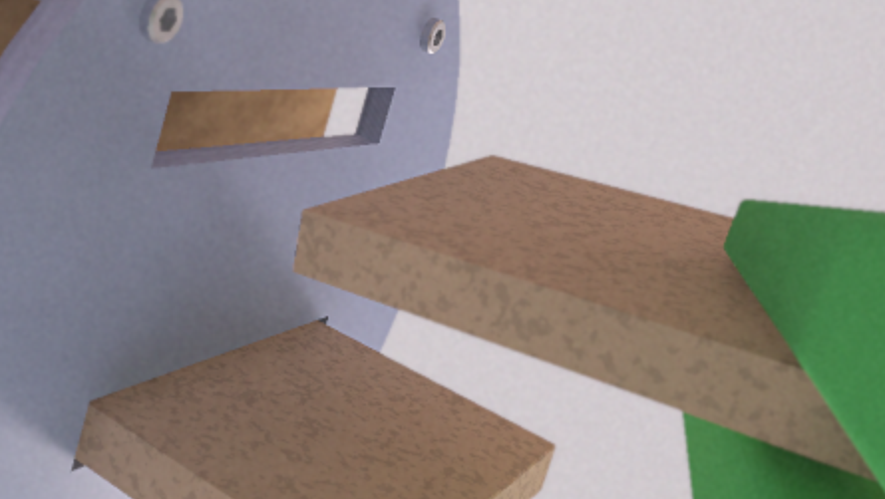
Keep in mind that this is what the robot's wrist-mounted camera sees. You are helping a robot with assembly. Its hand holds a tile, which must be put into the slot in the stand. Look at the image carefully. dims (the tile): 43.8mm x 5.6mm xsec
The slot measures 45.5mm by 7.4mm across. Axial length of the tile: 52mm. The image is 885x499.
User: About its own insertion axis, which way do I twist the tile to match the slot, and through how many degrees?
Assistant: Clockwise, through 3 degrees.
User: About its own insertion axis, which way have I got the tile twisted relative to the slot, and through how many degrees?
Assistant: Counterclockwise, through 3 degrees.
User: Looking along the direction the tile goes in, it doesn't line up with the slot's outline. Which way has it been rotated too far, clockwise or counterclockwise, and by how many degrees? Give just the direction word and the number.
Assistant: counterclockwise 3
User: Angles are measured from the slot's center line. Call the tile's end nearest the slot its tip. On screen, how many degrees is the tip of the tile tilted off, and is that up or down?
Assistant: 6°, down
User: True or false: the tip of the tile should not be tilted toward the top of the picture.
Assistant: False
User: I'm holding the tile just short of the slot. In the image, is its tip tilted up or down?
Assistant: Down
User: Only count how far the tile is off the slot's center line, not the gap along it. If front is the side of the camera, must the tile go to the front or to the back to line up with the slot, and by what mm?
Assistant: To the front, 3.8 mm.
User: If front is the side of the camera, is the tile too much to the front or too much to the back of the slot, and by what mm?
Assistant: Too much to the back, 3.8 mm.
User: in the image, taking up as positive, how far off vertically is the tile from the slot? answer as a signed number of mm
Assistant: -3.3 mm
